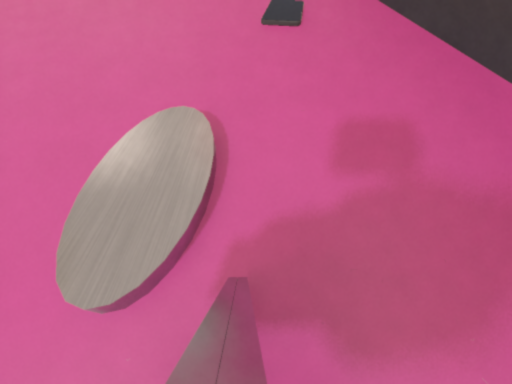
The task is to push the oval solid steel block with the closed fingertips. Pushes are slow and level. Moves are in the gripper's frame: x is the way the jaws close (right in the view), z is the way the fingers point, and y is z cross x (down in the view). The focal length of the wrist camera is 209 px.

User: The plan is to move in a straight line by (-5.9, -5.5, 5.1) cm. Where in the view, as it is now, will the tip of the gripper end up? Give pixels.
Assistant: (163, 182)

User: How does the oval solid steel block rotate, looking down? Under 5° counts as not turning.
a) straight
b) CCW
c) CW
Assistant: a

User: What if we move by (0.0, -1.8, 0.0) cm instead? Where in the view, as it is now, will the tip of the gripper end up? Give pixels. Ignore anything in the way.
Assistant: (237, 256)
